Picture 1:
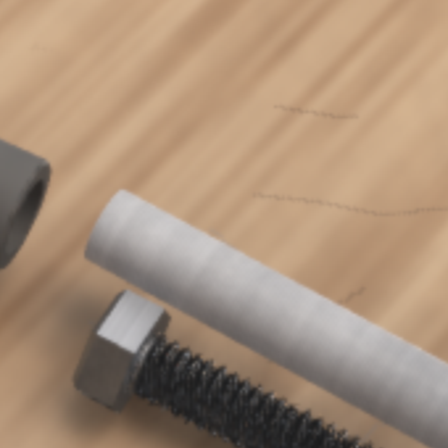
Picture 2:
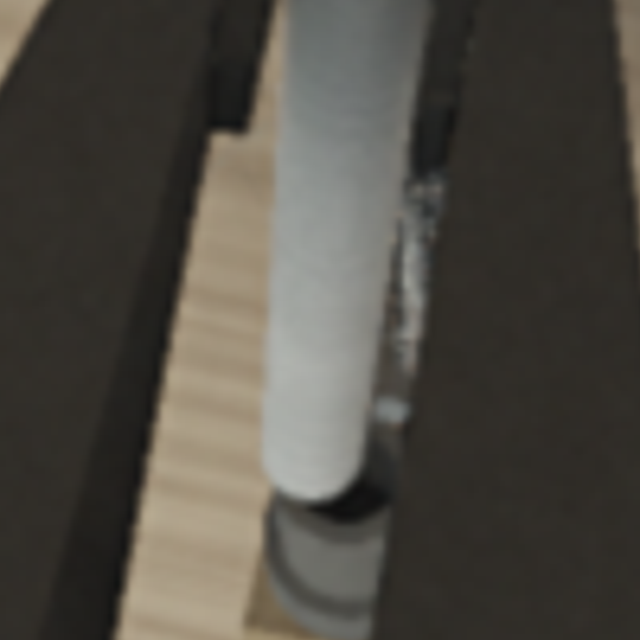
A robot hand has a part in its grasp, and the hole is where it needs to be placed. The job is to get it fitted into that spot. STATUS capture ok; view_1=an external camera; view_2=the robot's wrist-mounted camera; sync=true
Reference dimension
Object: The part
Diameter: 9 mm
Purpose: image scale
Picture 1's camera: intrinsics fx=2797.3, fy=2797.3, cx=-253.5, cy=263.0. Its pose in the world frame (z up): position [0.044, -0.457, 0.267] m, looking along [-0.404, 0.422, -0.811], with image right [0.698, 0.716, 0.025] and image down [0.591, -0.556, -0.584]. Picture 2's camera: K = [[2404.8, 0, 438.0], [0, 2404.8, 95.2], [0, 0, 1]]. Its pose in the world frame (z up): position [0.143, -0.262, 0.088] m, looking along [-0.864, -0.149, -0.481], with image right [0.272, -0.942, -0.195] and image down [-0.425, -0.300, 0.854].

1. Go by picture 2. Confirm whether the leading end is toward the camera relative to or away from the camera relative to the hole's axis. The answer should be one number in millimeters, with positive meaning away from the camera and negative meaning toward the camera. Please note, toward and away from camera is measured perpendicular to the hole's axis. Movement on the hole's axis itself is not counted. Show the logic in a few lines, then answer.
Picture 2: leading end at [311, 450], hole at [347, 476]
Picture 1: leading end at [104, 224], hole at [25, 216]
Let g be the gap along the axis, d the offset away from picture 2's camera, and s the offset to the right in picture 2
s ≈ -3.0 mm
In picture 2 it looks 2.6 mm out along the axis: 0.35 g + 0.94 d + 0.02 s = 2.6
In picture 1 it looks 8.5 mm out along the axis: 0.98 g + 0.18 d - 0.06 s = 8.5
Solving: g = 8.6 mm, d = -0.4 mm
Answer: -0.4

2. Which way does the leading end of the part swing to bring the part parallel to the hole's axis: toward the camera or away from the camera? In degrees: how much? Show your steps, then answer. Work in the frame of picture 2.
If it were straight, the part would be seen about 21° from end-on
It's seen about 20° from end-on
Its back end leans 21 - 20 = 1° toward the camera, so its leading end points away from the camera
Answer: Toward, 1 degree

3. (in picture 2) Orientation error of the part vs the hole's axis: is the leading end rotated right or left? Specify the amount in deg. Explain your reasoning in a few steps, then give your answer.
Leading end at [311, 450]
50 mm back along its center line: [337, 202]
If it were straight, that would be at [279, 194]
The difference has a component of 56.7 px right
At about 14.12 px/mm, that's 56.7 / 14.12 = 4.0 mm
Its back end leans asin(4.0 / 50) = 5° that way, so its leading end points left
Answer: Left, 5 degrees

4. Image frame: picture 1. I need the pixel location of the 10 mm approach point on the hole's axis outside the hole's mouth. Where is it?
[104, 253]

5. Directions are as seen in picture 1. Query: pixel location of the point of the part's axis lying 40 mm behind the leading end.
[423, 397]

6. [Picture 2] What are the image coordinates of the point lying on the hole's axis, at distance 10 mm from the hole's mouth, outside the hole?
[344, 436]

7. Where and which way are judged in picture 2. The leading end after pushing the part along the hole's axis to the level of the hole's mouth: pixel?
[315, 483]

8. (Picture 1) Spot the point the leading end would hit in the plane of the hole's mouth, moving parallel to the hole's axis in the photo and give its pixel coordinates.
[37, 193]

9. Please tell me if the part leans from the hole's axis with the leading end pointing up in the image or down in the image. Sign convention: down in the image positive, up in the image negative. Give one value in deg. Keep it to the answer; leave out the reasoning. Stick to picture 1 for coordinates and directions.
-4

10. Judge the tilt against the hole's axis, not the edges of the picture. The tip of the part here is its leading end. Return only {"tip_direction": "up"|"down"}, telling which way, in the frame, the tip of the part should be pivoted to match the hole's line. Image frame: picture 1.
{"tip_direction": "down"}
